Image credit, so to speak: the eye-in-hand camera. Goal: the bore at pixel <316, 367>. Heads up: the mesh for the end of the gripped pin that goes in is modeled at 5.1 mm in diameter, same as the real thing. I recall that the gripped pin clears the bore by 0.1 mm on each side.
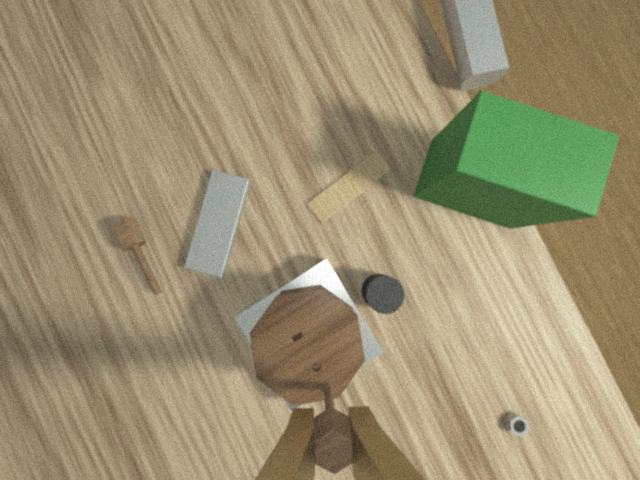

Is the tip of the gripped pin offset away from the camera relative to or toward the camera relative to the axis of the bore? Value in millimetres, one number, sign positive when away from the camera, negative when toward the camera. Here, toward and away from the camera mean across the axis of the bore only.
11.6

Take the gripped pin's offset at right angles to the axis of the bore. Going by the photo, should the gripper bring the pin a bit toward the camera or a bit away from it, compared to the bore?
A bit toward the camera, 11.6 mm.

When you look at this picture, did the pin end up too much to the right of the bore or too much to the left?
right
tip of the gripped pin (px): (328, 387)
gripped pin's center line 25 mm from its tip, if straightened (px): (329, 407)

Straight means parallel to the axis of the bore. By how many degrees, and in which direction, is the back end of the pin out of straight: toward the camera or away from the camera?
2°, away from the camera
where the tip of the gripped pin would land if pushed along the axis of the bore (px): (328, 386)
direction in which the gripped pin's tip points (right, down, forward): [-0.01, 0.01, 1.00]
